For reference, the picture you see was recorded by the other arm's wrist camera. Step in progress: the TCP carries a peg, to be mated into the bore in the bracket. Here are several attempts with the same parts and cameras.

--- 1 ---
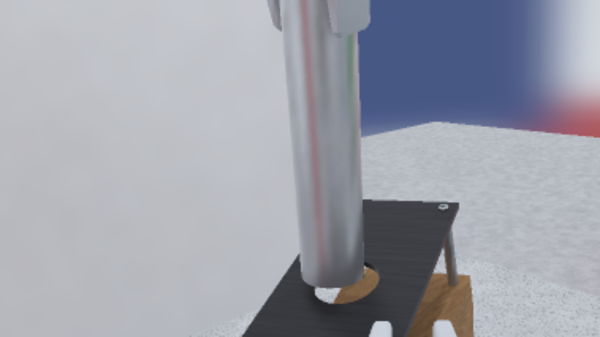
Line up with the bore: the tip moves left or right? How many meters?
right, 0.0040 m
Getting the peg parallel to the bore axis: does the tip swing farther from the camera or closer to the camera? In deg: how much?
farther, 8.8 degrees
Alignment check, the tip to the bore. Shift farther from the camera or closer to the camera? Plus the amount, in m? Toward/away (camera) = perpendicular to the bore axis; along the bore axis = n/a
closer, 0.0030 m
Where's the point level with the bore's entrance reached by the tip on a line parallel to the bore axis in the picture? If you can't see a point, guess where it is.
(334, 279)

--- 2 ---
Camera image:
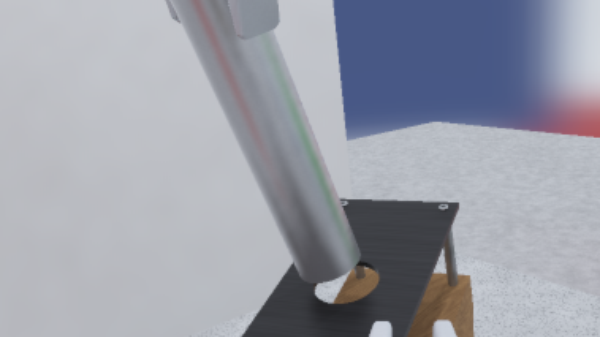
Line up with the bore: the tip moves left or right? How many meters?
right, 0.0041 m
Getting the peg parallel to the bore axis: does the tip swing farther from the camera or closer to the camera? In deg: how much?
farther, 4.9 degrees
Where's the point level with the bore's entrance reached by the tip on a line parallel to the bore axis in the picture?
(335, 283)

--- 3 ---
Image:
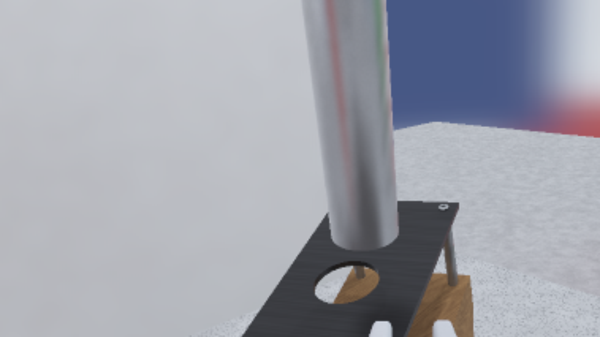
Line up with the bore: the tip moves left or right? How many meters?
left, 0.0111 m
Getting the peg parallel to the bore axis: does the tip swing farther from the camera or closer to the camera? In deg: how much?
farther, 1.8 degrees
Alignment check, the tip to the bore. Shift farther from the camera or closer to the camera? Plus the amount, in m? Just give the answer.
farther, 0.0043 m
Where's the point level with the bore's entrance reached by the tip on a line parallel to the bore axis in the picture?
(376, 281)

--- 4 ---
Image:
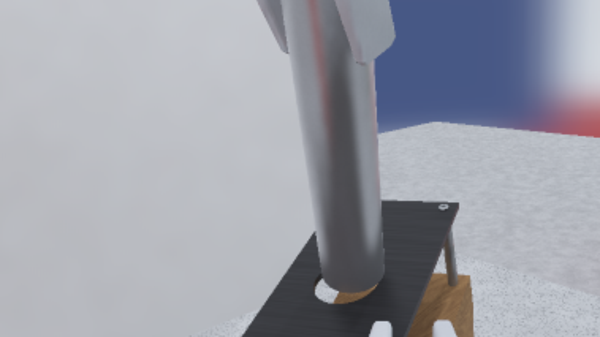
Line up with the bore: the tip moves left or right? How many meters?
left, 0.0037 m
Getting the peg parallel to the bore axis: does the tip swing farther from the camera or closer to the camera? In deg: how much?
closer, 7.6 degrees
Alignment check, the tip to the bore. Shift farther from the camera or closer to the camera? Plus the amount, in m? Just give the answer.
closer, 0.0025 m
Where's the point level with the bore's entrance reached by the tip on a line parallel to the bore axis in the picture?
(354, 275)

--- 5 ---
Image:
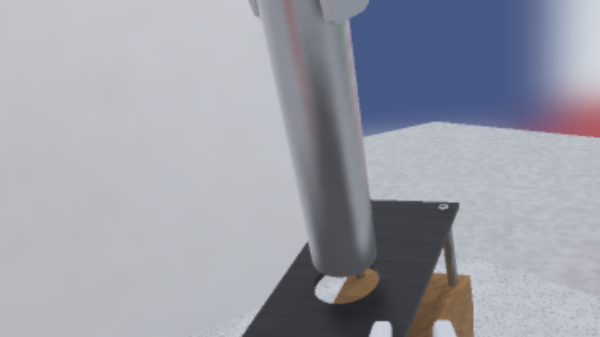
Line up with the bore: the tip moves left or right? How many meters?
left, 0.0018 m
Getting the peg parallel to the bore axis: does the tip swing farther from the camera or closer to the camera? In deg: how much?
closer, 5.1 degrees
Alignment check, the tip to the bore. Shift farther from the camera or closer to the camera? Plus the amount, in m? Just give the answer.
closer, 0.0006 m
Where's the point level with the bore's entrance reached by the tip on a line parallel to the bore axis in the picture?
(350, 279)

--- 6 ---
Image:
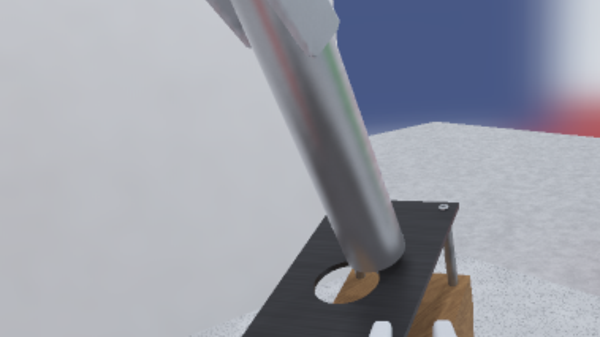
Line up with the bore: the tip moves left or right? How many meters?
left, 0.0141 m
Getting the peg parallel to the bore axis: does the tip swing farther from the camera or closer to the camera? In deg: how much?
closer, 4.6 degrees
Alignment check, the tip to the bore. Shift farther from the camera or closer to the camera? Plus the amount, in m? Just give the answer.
closer, 0.0103 m
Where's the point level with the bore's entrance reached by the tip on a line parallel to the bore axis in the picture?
(377, 258)
